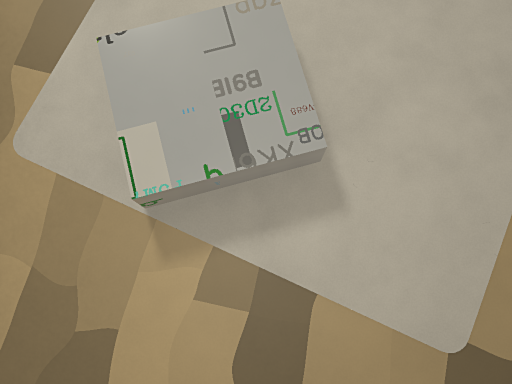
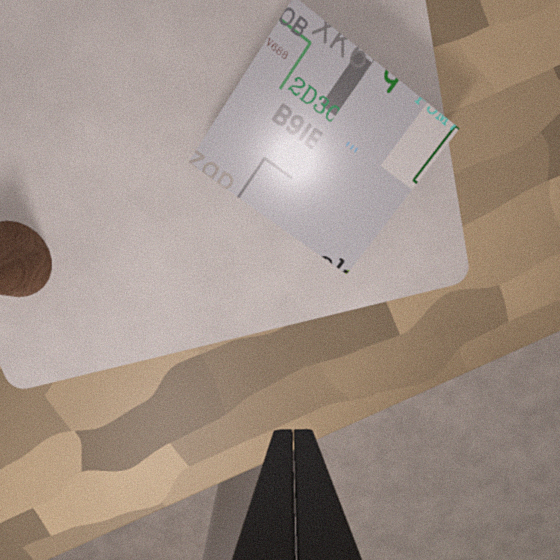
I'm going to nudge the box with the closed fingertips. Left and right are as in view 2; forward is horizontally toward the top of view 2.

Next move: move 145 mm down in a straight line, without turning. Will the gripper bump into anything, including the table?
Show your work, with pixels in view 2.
Path of the gripper's tip: (293, 441) to (289, 290)
Height above the table: 183 mm to 38 mm
Nothing is in the way.
Answer: No.
